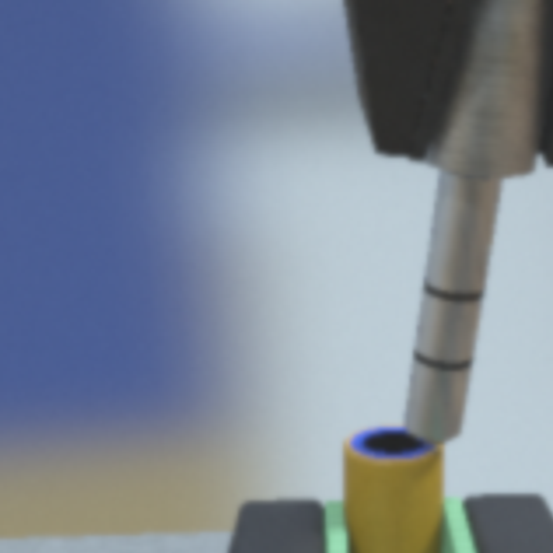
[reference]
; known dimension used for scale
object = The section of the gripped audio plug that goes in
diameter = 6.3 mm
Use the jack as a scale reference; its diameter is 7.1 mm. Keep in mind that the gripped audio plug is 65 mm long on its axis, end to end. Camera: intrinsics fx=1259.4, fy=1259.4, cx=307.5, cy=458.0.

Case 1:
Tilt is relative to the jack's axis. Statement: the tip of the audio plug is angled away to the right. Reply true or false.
false
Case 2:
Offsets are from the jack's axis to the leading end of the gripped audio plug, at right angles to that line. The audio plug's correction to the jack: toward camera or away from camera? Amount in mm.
Away from camera, 2.1 mm.
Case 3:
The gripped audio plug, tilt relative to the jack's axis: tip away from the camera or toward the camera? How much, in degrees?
4 deg away
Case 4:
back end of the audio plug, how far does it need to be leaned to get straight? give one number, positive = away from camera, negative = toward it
+4°
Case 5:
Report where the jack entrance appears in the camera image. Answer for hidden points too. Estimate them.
(393, 442)
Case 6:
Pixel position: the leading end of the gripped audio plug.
(431, 435)
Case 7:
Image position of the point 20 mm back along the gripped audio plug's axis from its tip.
(458, 258)
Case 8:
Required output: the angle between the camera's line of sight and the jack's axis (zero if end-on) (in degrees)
68
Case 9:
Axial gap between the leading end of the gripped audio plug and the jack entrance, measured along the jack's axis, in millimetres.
1.8 mm
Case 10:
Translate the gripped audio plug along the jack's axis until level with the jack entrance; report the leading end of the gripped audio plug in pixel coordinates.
(431, 450)
